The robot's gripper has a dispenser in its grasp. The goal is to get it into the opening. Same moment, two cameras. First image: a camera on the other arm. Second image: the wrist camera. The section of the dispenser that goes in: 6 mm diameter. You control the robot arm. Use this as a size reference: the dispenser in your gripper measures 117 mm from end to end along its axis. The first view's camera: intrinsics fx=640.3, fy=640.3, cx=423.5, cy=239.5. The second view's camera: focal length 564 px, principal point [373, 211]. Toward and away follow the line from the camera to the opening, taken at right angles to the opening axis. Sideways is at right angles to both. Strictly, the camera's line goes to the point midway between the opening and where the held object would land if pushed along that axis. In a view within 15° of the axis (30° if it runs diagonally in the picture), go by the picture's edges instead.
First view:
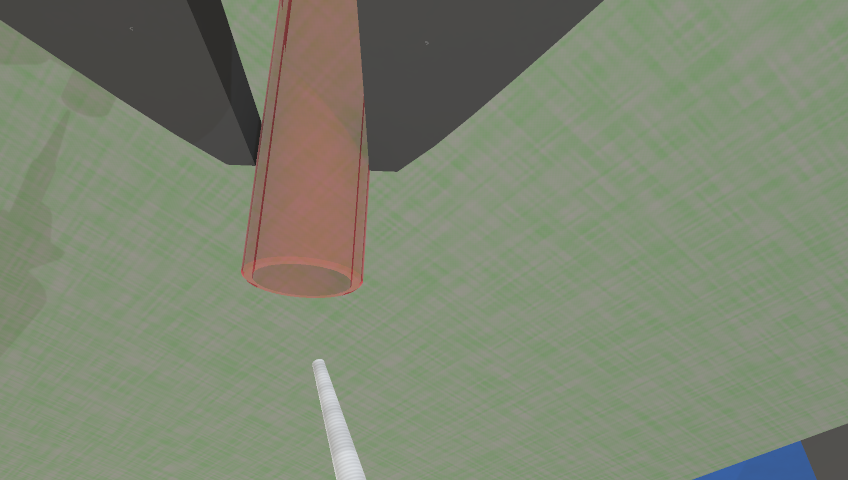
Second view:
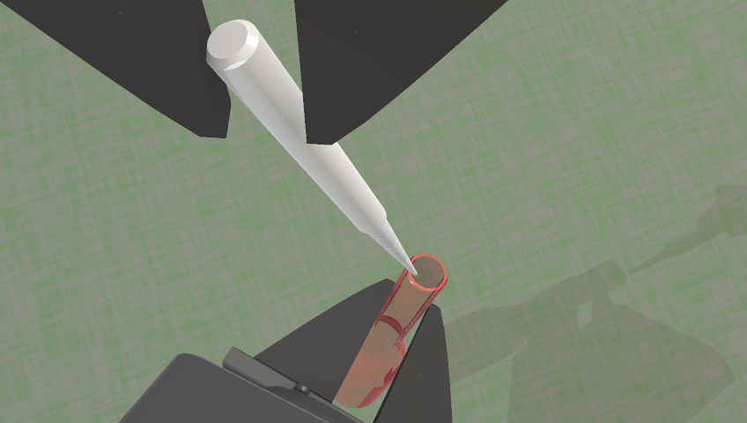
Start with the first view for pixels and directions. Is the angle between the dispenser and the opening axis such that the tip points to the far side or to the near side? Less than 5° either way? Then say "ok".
Far side
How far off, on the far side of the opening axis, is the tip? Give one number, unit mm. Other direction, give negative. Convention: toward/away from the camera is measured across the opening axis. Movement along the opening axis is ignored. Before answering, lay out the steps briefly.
The first view: tip at [318, 362], opening at [302, 281]
The second view: tip at [415, 273], opening at [427, 272]
Let g be the gap along the axis, d the offset away from the first view's camera, and s the offset to the right in the first view
s ≈ 2.5 mm
In the first view it looks 8.0 mm out along the axis: 0.95 g + 0.31 d - 0.01 s = 8.0
In the second view it looks -2.6 mm out along the axis: 0.55 g + 0.83 d + 0.02 s = -2.6
Solving: g = 12.1 mm, d = -11.2 mm
=> -11.2
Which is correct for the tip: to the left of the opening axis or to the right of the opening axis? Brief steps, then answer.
Tip at [318, 362], opening at [302, 281]
Gap along the axis ≈ 12.1 mm
Pushed straight in, it lands at [327, 250]
Its miss has a component of 22.3 px right
Scale that way ≈ 8.81 px/mm
Offset = 22.3 / 8.81 = 2.5 mm
=> Right
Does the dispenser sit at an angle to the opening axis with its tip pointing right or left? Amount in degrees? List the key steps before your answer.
Tip at [318, 362]
10 mm back along its center line: [342, 449]
If it were straight, that would be at [309, 468]
The difference has a component of 30.0 px right
At about 10.97 px/mm, that's 30.0 / 10.97 = 2.7 mm
Its rear end leans asin(2.7 / 10) = 16° that way, so its tip points left
=> Left, 16°
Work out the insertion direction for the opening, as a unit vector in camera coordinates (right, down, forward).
[0.02, -0.92, 0.38]
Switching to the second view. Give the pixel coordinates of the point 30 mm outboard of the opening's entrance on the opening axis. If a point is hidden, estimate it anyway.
[459, 225]
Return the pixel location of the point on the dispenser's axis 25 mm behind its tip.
[397, 251]
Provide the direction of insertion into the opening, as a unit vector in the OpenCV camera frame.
[-0.24, 0.54, 0.81]
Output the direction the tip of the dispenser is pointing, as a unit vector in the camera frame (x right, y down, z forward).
[0.26, 0.34, 0.90]
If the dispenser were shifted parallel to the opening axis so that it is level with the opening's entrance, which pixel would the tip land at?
[404, 290]
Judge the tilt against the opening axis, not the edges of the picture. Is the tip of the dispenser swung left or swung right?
It's swung right.
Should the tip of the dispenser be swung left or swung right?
It should be swung left.
